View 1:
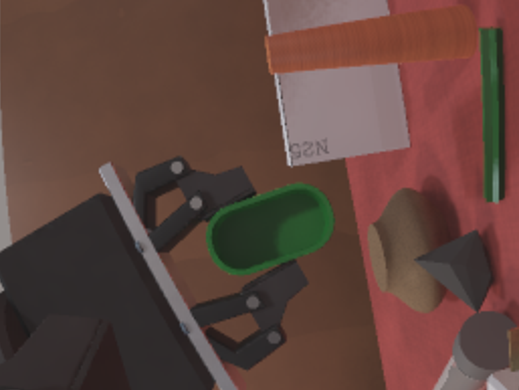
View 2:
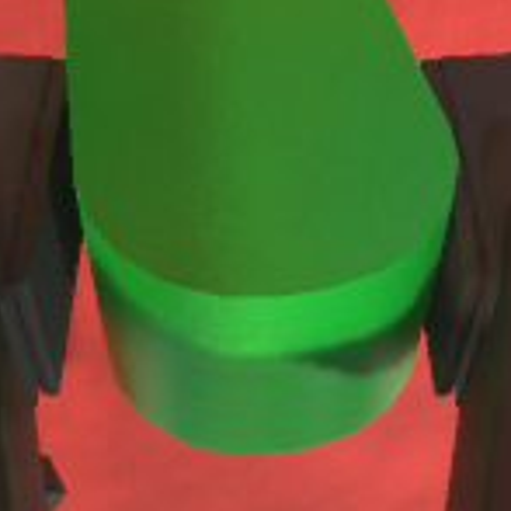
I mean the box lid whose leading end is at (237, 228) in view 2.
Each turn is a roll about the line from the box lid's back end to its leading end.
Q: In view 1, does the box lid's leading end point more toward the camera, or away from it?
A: toward
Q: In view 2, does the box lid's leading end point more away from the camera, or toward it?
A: away
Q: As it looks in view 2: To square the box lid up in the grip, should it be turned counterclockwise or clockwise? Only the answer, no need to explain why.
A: clockwise
